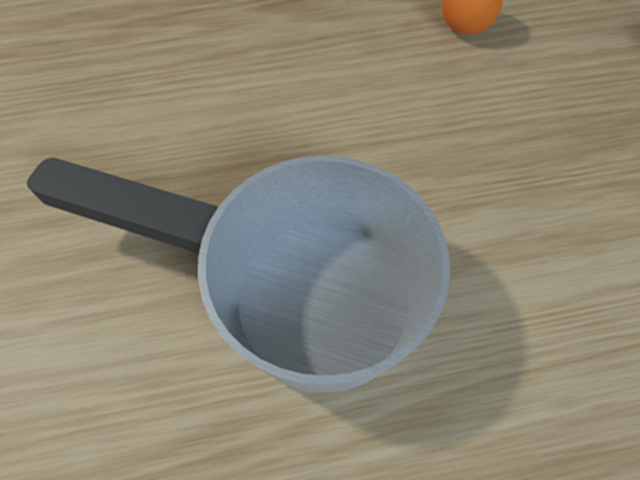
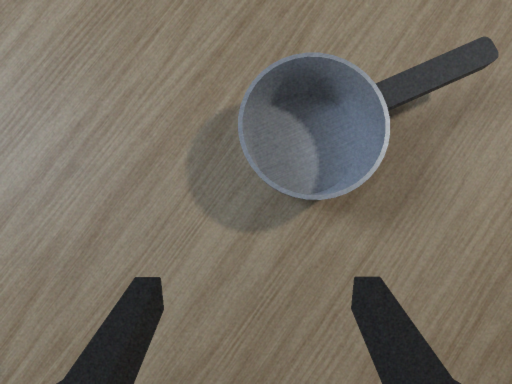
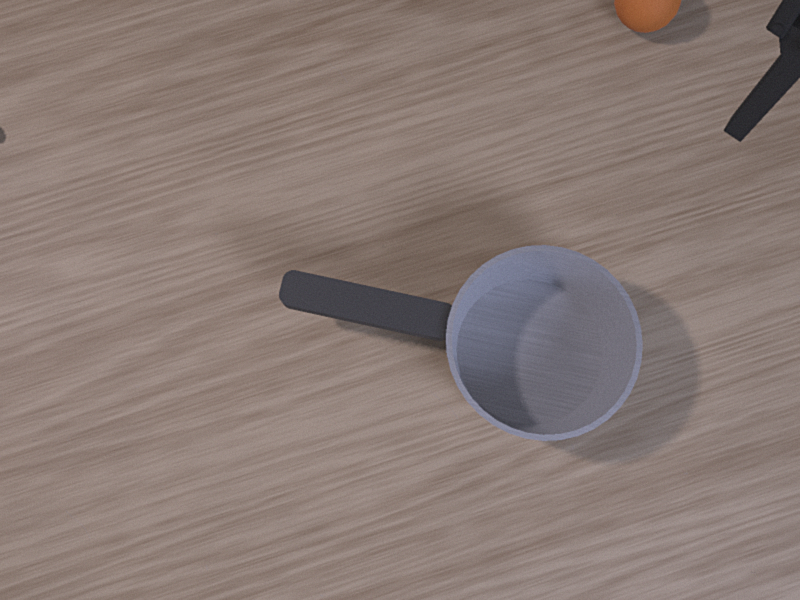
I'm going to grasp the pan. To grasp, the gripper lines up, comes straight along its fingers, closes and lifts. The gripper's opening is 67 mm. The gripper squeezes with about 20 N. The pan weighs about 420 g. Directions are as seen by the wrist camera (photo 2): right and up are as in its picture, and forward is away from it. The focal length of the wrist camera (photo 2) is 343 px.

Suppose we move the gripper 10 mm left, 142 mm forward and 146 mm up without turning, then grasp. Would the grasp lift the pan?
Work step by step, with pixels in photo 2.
Open fingertips: (199, 48) and (287, 48)
Their height above the table: 65 mm
Way in: clear.
Between the pads: nothing. They close 10 mm to the side of it.
Answer: No.

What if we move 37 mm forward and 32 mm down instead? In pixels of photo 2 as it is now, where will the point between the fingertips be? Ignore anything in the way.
(257, 339)

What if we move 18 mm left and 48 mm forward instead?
(220, 265)
